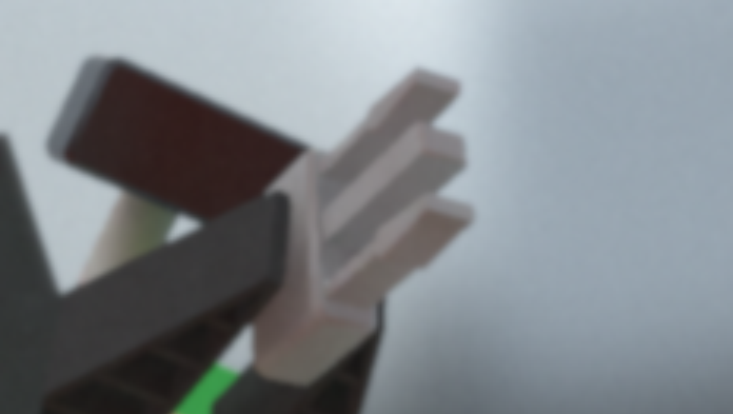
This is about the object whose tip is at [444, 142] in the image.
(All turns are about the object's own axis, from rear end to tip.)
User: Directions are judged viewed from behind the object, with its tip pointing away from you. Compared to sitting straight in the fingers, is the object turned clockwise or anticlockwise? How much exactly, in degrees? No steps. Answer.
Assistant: Clockwise, 12°
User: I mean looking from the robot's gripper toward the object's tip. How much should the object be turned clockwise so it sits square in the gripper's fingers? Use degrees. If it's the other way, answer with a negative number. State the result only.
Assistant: -12
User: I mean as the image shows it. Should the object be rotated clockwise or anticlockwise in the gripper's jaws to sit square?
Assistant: Clockwise
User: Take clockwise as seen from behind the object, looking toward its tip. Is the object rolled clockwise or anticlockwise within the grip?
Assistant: Clockwise
